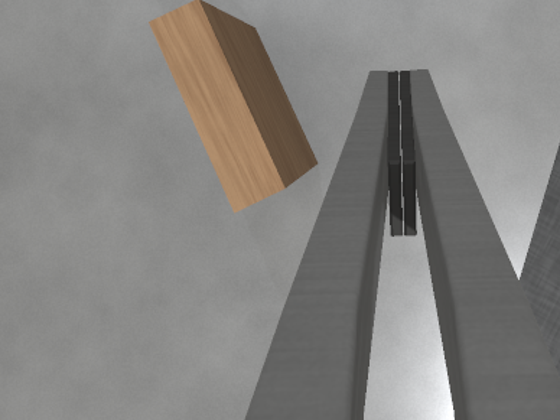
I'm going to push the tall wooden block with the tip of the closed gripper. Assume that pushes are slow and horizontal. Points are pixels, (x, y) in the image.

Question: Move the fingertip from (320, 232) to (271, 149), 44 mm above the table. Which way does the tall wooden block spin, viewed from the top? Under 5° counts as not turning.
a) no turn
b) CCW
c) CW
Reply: a

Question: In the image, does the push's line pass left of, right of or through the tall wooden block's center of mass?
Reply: Through it

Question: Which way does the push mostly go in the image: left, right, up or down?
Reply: up
